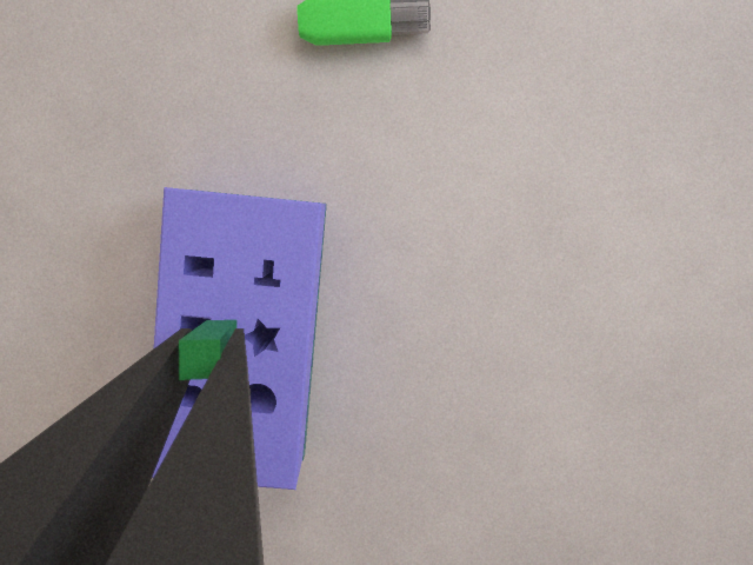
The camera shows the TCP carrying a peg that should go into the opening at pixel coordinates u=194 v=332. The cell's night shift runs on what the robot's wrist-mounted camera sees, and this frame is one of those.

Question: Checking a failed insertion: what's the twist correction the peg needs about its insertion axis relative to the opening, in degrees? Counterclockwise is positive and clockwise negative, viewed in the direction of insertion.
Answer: -6°
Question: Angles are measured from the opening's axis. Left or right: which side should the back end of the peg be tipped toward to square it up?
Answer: Left
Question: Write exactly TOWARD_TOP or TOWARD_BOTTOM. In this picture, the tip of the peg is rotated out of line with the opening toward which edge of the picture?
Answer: TOWARD_BOTTOM
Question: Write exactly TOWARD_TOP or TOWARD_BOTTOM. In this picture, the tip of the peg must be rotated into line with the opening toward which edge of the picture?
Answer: TOWARD_TOP
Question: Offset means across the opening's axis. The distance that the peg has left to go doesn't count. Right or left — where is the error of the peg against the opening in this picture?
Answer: Right
